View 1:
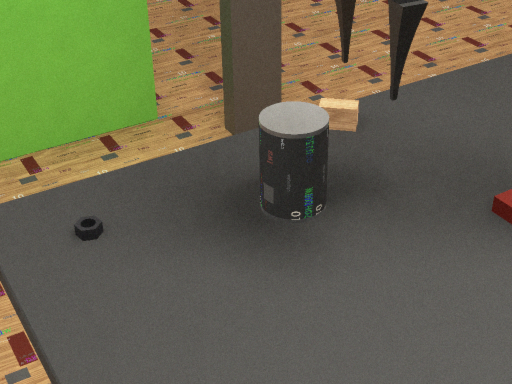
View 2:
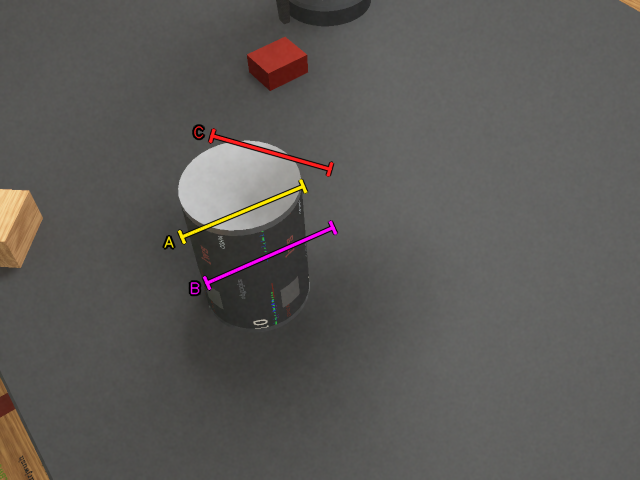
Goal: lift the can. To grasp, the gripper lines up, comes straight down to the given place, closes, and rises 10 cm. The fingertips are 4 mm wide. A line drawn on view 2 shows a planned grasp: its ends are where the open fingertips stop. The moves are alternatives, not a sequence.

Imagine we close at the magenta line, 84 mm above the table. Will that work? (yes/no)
no

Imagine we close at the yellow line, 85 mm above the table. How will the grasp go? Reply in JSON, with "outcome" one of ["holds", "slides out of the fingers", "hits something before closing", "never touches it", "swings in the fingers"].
{"outcome": "holds"}

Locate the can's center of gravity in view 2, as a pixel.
(249, 240)
